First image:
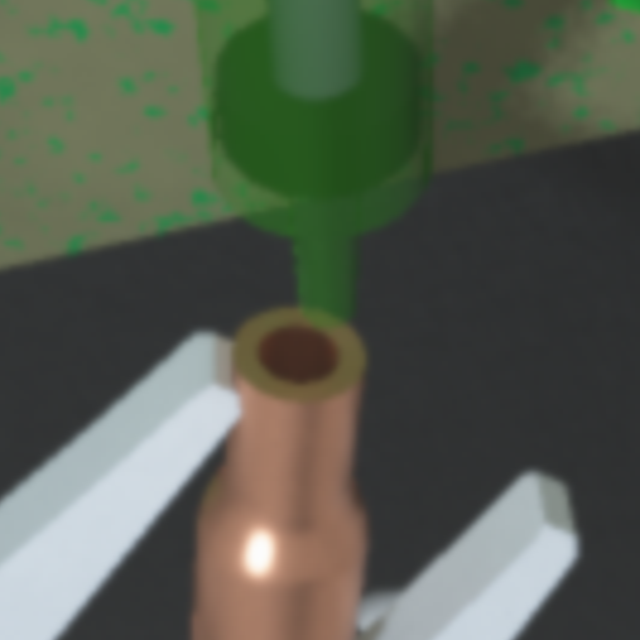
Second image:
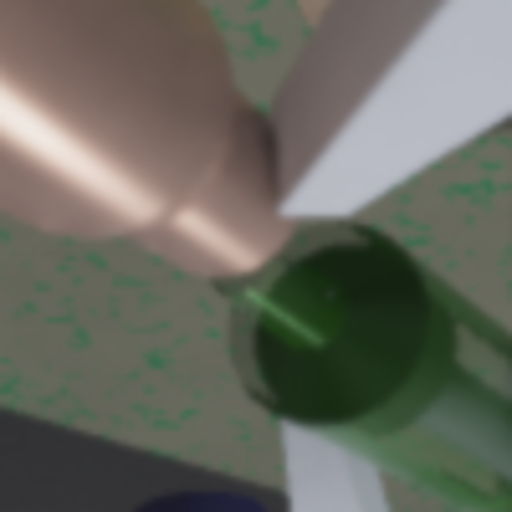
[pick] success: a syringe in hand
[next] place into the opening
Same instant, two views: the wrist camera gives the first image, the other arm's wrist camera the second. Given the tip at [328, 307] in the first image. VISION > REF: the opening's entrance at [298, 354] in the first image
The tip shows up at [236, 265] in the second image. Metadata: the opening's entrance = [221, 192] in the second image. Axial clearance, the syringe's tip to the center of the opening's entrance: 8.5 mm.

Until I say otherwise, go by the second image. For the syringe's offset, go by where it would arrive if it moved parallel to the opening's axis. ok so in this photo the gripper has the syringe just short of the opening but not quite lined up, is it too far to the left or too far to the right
too far to the left
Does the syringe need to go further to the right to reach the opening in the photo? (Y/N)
Y
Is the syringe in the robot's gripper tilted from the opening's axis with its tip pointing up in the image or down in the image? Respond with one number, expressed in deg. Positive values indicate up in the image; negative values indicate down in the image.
5
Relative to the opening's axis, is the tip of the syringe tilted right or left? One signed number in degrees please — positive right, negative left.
-6
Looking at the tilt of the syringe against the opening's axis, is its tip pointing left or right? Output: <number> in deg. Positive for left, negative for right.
6
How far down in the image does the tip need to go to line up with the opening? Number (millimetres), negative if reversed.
-3.1
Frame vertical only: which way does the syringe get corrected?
Toward the top
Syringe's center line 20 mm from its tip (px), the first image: [320, 128]
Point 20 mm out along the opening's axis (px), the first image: [314, 174]
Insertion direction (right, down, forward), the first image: [-0.04, 0.81, 0.58]
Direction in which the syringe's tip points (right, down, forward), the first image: [0.08, 0.76, 0.64]
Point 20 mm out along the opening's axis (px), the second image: [305, 253]
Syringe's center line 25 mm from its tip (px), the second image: [363, 347]
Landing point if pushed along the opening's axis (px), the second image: [196, 240]
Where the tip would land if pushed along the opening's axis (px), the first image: [321, 380]
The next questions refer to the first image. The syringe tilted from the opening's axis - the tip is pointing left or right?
Right
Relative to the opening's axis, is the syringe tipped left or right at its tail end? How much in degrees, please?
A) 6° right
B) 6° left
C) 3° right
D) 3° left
B
